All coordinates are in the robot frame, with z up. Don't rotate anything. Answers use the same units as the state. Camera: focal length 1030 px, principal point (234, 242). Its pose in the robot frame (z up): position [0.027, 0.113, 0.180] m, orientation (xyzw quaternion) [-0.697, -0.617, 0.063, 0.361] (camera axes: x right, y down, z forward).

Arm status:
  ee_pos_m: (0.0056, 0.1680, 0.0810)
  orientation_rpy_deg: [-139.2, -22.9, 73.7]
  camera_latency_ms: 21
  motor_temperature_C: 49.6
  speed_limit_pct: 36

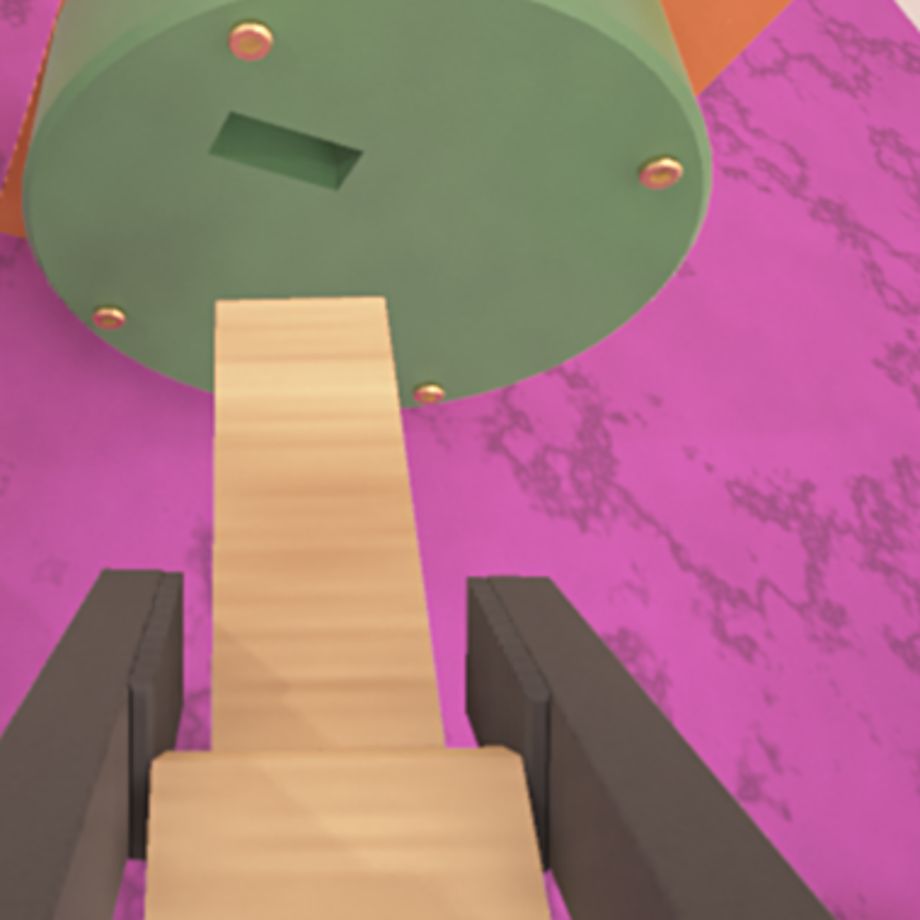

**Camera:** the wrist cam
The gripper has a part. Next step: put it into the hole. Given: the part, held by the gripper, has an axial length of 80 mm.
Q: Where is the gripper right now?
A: (0.0056, 0.1680, 0.0810)

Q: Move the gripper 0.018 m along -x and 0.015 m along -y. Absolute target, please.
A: (-0.0124, 0.1530, 0.0810)

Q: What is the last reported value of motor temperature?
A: 49.6 C

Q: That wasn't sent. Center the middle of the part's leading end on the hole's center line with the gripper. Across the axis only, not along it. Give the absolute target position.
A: (0.0056, 0.1680, 0.0767)
